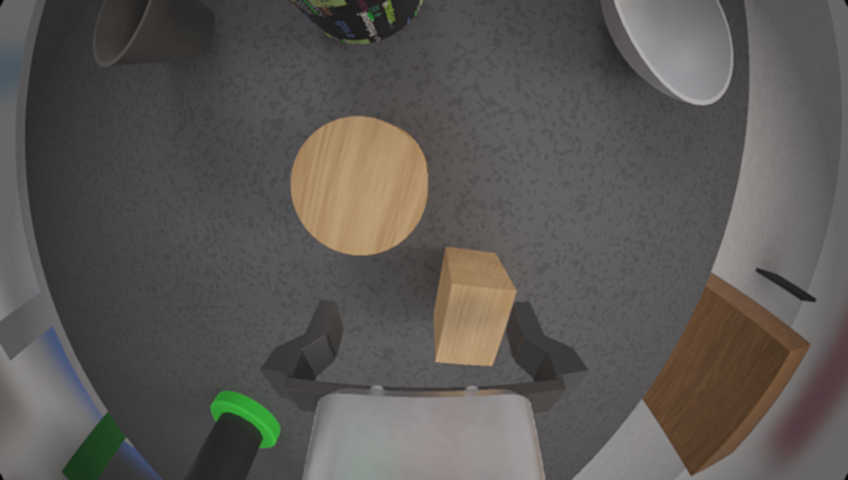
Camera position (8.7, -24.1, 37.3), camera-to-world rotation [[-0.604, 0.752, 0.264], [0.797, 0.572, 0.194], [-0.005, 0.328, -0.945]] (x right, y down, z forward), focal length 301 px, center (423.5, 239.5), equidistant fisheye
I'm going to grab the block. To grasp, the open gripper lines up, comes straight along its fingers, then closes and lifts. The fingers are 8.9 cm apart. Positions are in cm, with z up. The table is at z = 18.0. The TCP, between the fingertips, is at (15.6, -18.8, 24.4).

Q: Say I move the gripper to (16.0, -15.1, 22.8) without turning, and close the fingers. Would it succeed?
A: Yes

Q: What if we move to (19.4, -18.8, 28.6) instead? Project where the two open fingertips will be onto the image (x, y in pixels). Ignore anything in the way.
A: (286, 407) and (472, 419)

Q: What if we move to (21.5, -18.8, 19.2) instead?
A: (320, 326) and (436, 331)

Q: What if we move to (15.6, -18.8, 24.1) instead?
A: (341, 312) and (508, 313)

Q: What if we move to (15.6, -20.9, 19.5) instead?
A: (332, 257) and (468, 258)

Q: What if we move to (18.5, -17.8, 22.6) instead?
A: (340, 337) and (482, 339)

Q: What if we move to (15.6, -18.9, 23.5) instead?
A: (343, 306) and (504, 306)

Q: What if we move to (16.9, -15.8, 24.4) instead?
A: (375, 357) and (529, 354)

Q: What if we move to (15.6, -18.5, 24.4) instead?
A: (345, 319) and (514, 319)
